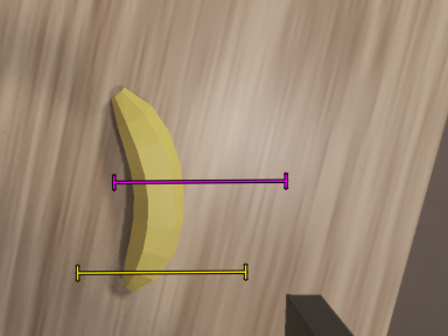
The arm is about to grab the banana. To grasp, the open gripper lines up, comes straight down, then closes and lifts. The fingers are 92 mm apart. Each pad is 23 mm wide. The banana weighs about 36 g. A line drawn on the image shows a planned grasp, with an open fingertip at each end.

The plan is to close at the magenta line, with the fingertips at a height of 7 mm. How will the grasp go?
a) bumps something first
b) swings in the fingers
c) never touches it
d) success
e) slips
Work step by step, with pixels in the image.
Open fingertips: (114, 182) and (286, 181)
Way in: clear.
The fingers overlap it by 16 mm from their tips.
Width at the pads: 26 mm
Once gripped, the pads press on it head-on.
Weight: about 36 g
Center of mass: (150, 193), 7 mm horizontally from the middle of where it's gripped
The pads can hold that.
Answer: d
